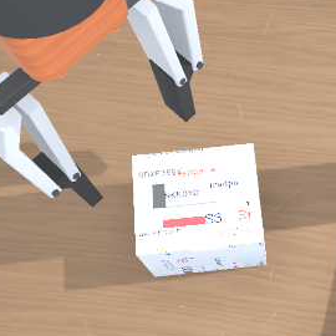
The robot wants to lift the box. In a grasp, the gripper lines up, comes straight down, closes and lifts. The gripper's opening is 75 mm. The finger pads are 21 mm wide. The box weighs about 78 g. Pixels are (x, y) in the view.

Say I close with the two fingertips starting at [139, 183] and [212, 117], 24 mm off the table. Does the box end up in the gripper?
No
